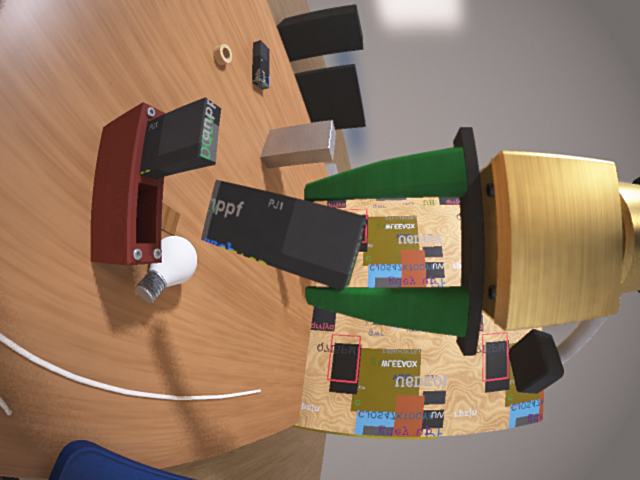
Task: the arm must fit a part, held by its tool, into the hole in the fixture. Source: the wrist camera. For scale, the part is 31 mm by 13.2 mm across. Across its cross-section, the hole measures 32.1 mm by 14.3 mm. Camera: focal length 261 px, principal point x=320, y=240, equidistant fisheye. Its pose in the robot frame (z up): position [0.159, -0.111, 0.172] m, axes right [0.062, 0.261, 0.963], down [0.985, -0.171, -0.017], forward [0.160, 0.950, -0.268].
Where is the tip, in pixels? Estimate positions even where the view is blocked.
x=214, y=210
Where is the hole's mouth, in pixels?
x=146, y=213
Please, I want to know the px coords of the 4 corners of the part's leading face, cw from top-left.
x=215, y=181, x=228, y=185, x=214, y=237, x=201, y=237
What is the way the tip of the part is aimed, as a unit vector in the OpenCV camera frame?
[-0.93, -0.27, 0.26]
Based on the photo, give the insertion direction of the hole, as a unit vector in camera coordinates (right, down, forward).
[-0.96, 0.02, 0.27]
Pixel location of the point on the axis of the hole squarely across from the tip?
x=189, y=207
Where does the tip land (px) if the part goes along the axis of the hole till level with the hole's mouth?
x=171, y=215
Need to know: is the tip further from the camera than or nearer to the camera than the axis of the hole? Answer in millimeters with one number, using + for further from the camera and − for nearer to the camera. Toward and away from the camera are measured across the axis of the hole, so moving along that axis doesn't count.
19
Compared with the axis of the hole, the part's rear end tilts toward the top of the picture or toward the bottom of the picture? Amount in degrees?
17° down
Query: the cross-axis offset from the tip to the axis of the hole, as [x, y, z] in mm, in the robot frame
[-2.8, -18.8, 0.0]
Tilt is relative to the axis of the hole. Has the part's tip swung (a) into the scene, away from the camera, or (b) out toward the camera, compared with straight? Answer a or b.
a
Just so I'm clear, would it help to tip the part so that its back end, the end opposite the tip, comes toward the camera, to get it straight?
No
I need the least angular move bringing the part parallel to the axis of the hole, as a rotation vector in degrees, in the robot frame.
[-3, -17, 0]
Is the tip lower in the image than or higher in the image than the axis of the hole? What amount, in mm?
3 mm lower
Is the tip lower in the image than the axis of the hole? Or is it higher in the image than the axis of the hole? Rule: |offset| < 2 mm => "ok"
Lower
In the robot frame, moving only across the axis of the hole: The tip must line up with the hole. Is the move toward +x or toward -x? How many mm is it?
3 mm -x
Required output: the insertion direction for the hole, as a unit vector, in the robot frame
[0.00, 0.00, -1.00]
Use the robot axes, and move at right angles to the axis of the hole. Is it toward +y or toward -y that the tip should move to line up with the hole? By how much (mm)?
19 mm -y
